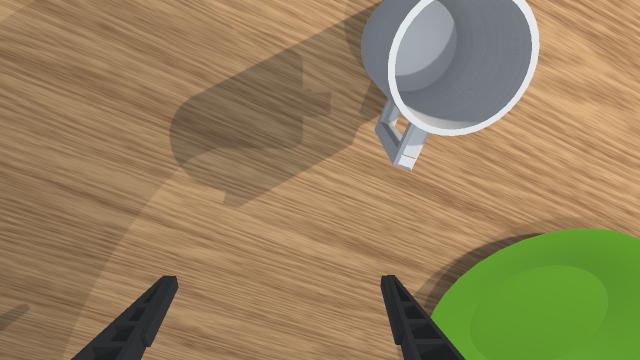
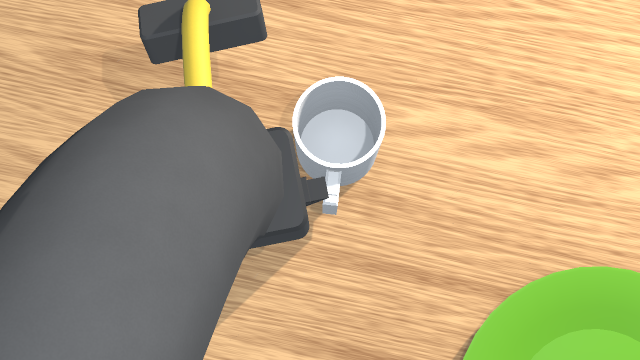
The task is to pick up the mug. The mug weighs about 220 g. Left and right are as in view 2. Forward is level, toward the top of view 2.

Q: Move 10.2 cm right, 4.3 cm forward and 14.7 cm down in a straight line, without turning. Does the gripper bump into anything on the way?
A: Yes
